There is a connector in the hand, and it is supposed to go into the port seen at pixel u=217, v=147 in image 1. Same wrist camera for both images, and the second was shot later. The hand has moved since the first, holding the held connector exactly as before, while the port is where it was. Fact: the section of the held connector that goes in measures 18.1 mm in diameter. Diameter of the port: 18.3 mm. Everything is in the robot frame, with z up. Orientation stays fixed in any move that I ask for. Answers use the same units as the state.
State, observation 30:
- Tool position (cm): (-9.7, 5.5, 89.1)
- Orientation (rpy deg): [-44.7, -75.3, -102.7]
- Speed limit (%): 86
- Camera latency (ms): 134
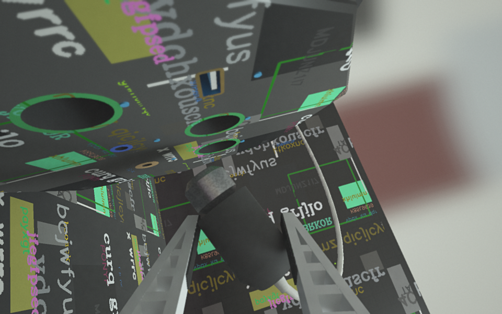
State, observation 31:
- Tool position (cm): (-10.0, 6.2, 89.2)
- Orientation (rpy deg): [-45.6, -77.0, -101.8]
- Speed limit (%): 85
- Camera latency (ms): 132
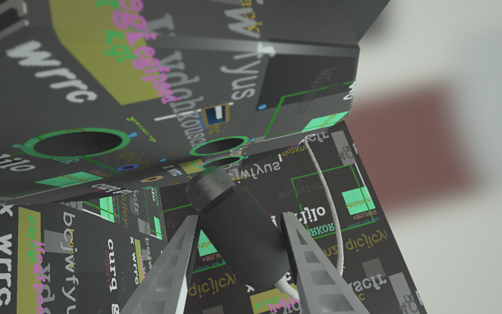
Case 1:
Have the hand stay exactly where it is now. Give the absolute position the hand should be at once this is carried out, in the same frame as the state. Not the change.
(-10.0, 6.2, 89.2)
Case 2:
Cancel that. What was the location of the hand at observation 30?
(-9.7, 5.5, 89.1)
